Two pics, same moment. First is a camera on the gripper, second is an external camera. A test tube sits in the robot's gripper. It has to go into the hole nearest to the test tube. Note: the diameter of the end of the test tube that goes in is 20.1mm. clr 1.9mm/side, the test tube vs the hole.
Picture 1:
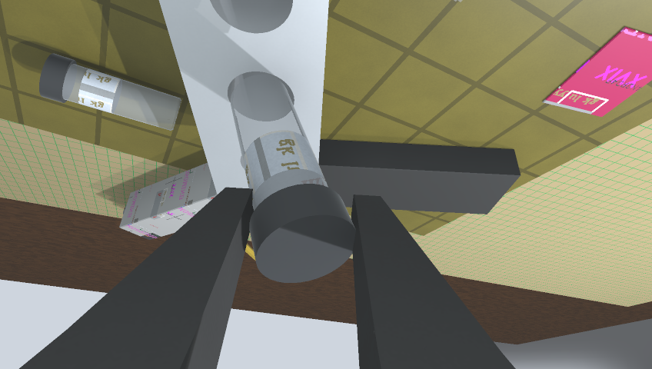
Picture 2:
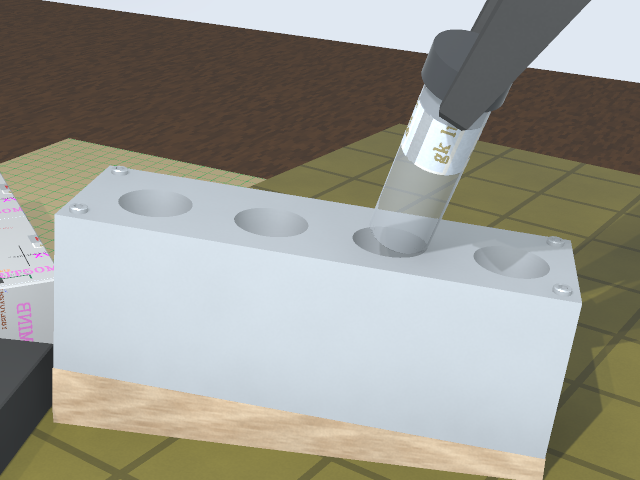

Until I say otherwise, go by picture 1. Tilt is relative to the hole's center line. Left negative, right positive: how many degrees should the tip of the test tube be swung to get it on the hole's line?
15°
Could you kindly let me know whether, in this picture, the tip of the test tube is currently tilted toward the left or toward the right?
The tip is tilted toward the left.
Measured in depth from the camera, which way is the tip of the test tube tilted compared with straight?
Away from the camera
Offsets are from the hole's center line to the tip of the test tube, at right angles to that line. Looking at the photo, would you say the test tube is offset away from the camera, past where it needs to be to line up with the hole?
No
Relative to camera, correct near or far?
Far
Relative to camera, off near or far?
Near
